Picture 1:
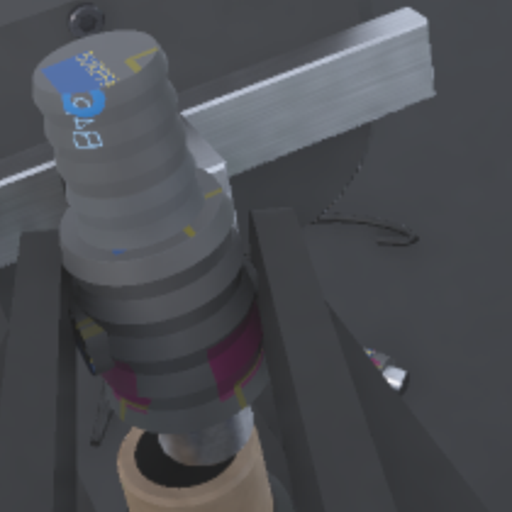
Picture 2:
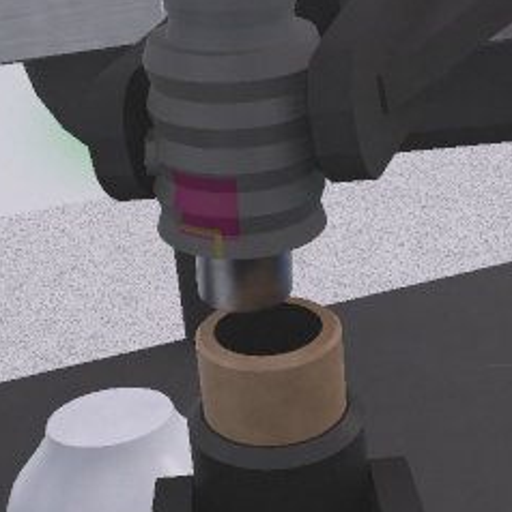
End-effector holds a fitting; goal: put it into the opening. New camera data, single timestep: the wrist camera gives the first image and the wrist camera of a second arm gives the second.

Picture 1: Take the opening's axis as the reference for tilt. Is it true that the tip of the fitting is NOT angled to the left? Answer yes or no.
yes
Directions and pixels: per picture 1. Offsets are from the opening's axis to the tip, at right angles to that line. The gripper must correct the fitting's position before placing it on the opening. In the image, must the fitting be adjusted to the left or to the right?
To the left
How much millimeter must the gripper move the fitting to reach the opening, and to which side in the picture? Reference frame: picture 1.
1.9 mm to the left
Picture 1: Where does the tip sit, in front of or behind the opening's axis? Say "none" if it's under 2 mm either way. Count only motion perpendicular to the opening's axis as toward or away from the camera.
none
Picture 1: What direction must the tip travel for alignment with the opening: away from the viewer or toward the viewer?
away
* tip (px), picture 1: (207, 431)
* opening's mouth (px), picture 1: (186, 447)
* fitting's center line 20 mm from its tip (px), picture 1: (144, 224)
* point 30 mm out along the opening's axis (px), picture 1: (105, 130)
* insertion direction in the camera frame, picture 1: [0.22, 0.90, 0.38]
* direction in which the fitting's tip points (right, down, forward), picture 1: [0.26, 0.89, 0.37]
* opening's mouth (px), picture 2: (267, 327)
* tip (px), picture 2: (245, 290)
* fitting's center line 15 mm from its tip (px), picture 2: (236, 115)
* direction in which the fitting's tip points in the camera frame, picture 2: [0.05, 0.91, 0.42]
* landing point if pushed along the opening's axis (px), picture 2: (248, 317)
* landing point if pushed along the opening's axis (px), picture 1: (213, 454)
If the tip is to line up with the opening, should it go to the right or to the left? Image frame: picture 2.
right
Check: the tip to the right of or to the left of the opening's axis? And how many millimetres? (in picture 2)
1.5 mm left
